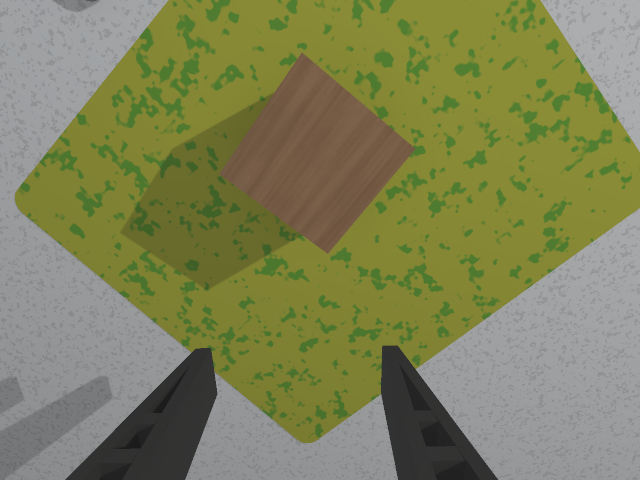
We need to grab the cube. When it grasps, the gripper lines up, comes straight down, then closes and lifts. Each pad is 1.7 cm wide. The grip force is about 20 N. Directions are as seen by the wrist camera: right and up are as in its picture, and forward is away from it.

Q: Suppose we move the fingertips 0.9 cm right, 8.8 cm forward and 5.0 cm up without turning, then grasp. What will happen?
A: It slips out as the fingers close.

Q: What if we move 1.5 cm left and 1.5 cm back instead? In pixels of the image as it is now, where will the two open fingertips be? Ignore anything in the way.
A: [141, 393] and [335, 390]

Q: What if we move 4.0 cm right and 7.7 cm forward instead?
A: [334, 317] and [432, 315]

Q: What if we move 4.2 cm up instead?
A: [214, 234] and [381, 231]

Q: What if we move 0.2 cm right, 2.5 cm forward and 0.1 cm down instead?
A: [238, 349] and [374, 347]

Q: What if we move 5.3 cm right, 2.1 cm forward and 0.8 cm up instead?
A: [375, 329] and [516, 327]

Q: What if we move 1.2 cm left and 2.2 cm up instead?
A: [175, 300] and [342, 298]

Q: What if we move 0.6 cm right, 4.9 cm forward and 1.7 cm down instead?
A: [261, 369] and [376, 368]

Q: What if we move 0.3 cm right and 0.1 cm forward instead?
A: [225, 370] and [391, 367]
